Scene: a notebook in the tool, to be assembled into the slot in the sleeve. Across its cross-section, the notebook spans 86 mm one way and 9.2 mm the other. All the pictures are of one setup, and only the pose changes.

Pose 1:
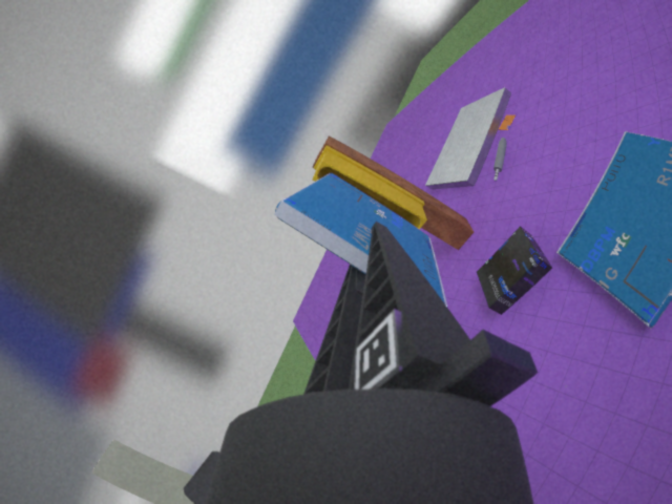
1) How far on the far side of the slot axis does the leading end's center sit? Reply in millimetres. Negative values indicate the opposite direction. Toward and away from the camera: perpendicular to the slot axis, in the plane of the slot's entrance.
-2
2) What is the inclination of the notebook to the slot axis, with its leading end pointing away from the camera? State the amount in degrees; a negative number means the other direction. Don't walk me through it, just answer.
+14
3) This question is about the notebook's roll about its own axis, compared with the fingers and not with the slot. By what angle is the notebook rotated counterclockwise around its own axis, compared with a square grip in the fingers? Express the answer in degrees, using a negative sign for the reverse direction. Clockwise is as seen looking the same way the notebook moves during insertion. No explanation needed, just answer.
+1
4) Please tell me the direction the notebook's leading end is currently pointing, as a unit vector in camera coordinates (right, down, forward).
[0.19, -0.34, 0.92]

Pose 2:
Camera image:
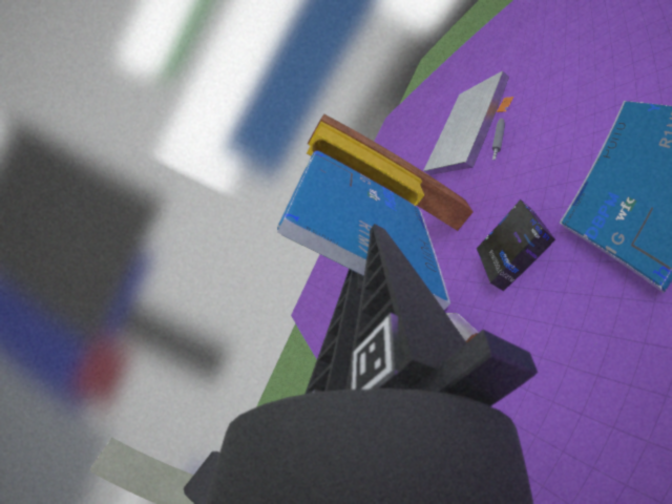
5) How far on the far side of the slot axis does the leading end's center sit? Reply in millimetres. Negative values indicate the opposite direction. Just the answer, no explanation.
0
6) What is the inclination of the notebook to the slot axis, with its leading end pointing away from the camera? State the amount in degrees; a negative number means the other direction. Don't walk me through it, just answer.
0
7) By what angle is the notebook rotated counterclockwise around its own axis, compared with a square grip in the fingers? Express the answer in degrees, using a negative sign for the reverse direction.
0
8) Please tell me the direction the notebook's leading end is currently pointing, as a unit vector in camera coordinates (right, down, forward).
[0.07, -0.55, 0.83]

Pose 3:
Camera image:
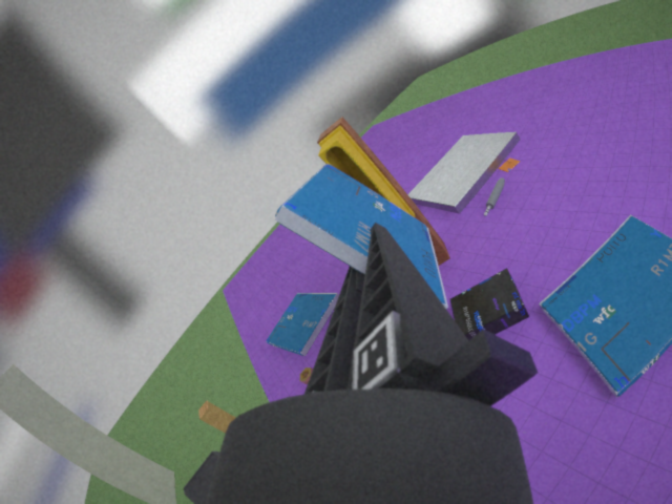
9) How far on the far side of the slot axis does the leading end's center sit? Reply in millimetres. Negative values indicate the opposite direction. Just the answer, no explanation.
0
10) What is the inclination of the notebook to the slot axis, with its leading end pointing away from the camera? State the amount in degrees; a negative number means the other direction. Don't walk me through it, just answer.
+9
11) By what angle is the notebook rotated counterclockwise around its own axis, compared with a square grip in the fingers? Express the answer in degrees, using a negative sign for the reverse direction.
0
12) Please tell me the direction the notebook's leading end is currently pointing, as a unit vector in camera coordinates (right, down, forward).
[0.16, -0.43, 0.89]

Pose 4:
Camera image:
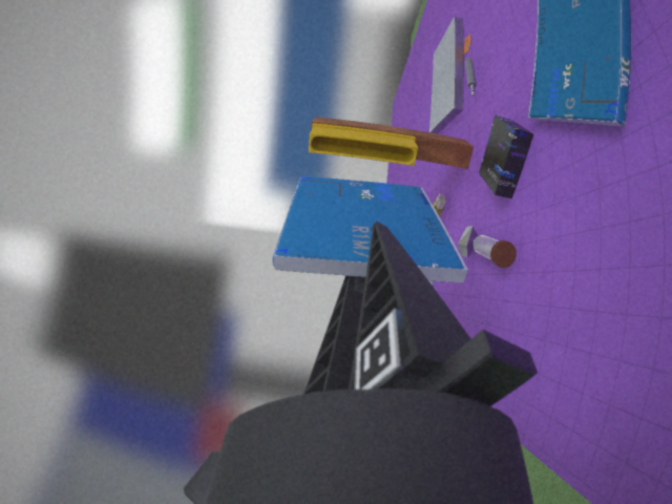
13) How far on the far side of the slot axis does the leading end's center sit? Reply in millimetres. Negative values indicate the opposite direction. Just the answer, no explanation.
+9
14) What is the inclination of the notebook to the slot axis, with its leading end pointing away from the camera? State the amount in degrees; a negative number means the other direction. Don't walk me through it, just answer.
+1
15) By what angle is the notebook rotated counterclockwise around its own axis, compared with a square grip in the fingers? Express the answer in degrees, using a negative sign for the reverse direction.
+25
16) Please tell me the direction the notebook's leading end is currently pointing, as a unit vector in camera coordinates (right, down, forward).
[0.02, -0.54, 0.84]

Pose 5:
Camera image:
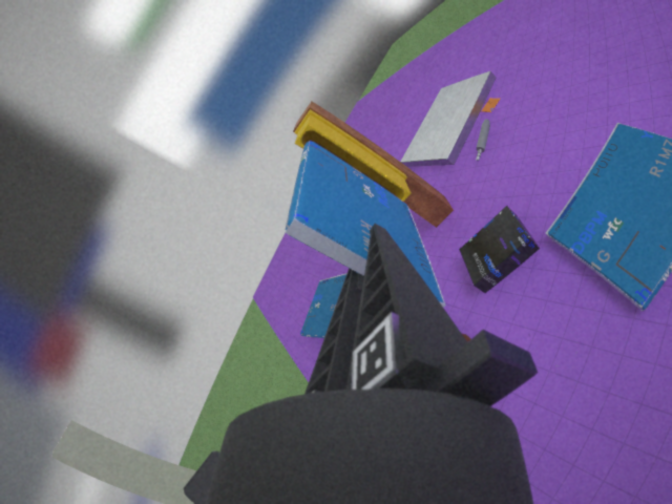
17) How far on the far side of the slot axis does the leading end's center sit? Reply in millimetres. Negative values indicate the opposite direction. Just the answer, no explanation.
0
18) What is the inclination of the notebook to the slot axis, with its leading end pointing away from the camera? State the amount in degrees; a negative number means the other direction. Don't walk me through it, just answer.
0
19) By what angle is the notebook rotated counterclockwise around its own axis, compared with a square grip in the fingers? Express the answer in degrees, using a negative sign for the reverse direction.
-6
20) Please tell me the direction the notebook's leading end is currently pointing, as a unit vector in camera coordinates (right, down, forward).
[-0.01, -0.60, 0.80]

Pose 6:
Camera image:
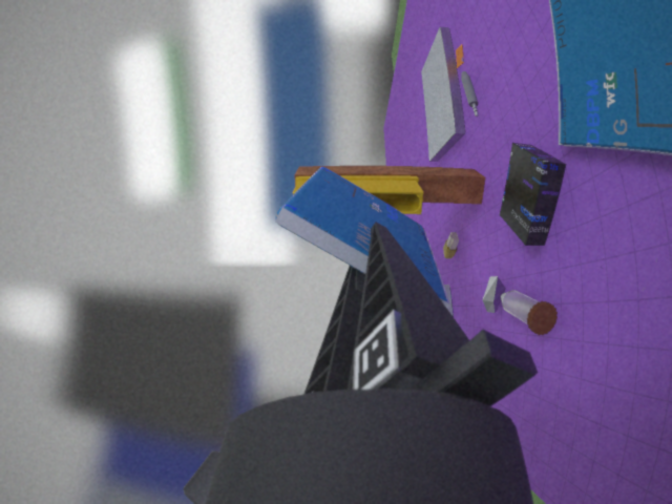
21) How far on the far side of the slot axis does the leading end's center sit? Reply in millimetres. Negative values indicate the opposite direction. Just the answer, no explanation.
-2
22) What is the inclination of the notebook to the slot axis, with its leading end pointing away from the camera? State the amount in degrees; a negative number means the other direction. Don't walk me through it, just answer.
+5
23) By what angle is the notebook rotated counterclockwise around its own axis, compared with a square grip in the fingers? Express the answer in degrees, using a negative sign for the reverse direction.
+1
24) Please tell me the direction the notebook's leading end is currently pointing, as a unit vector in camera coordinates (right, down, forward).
[0.12, -0.41, 0.90]

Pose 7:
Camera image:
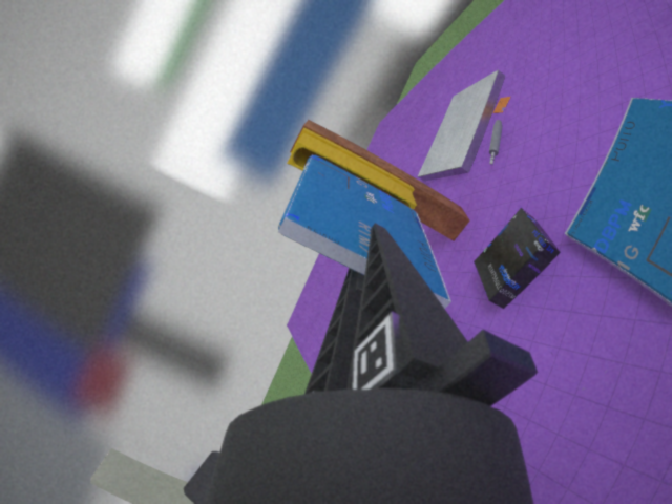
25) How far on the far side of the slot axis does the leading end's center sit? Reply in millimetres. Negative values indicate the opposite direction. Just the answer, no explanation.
+3
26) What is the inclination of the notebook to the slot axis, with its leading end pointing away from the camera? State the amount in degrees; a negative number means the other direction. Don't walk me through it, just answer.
+1
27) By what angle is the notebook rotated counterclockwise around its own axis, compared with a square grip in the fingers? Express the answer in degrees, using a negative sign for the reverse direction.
0
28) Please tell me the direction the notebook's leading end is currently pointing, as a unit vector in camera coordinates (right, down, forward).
[0.04, -0.52, 0.85]
